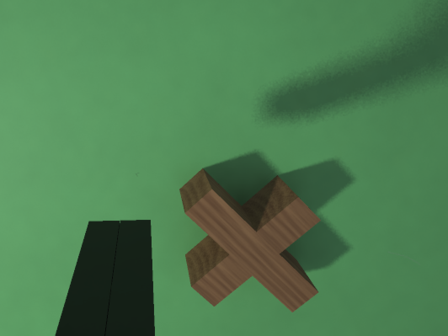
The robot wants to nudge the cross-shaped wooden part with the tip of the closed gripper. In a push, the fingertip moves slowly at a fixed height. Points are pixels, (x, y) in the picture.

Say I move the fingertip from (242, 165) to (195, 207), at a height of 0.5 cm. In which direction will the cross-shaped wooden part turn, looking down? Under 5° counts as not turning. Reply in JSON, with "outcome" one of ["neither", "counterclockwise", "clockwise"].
{"outcome": "counterclockwise"}
